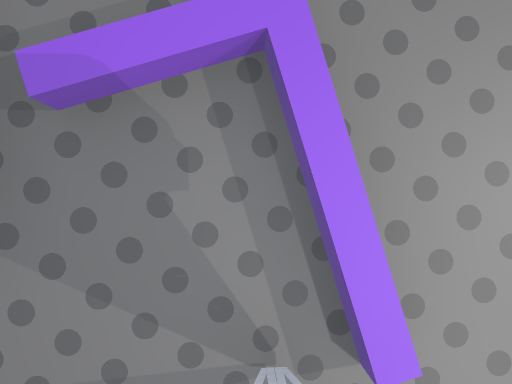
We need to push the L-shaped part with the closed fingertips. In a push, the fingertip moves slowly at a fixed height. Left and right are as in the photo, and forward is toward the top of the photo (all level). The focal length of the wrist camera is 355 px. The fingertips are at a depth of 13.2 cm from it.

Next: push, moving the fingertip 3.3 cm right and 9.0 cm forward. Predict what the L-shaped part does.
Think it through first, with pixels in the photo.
The push goes from (274, 373) to (360, 133).
In the photo, it goes mostly up.
The center of mass is at (266, 134).
The push's line passes right of the center of mass.
Pushing up, right of the center of mass, turns it counterclockwise.
Answer: It slides, and turns counterclockwise by about 25° (seen from above).
